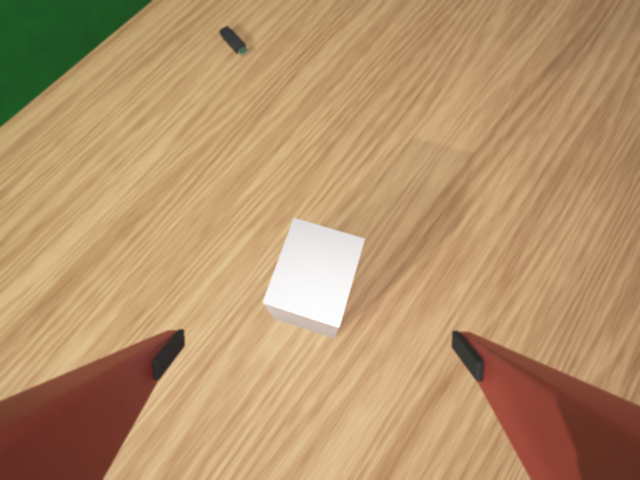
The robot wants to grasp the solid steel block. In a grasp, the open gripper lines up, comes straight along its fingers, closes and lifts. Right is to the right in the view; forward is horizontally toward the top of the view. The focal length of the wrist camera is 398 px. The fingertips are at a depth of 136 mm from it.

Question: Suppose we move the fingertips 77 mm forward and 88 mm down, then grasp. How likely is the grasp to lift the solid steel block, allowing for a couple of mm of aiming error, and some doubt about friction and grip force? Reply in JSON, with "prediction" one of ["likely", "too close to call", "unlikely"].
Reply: {"prediction": "unlikely"}

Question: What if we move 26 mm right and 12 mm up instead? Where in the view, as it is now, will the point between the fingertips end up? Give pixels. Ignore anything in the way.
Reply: (401, 334)

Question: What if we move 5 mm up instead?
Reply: (319, 336)

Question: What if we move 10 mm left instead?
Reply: (289, 337)

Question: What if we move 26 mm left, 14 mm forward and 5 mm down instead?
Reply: (246, 300)
